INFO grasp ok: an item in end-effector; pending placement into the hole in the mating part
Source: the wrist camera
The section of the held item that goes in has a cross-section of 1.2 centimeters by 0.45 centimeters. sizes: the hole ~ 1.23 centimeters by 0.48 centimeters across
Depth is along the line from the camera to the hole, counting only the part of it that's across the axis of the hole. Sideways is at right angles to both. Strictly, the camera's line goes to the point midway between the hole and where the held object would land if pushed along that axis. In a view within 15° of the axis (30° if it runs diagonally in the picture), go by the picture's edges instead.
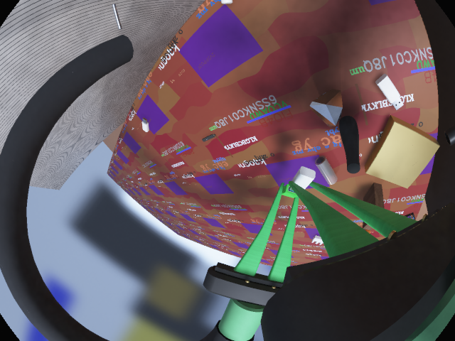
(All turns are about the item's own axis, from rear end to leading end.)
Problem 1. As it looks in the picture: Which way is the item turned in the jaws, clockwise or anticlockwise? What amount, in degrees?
clockwise, 24°
